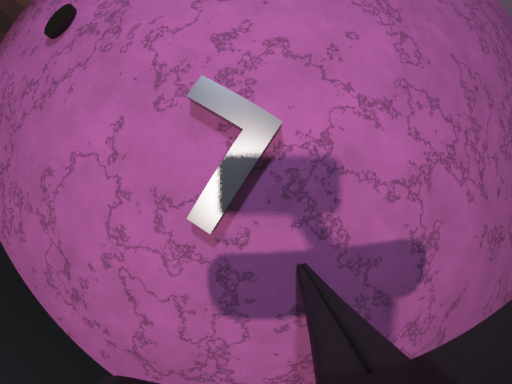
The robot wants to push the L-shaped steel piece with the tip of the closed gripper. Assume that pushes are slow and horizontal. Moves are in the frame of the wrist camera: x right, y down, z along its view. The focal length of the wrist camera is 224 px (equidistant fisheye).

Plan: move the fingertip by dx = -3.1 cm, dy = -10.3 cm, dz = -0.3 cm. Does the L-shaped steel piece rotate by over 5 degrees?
Yes
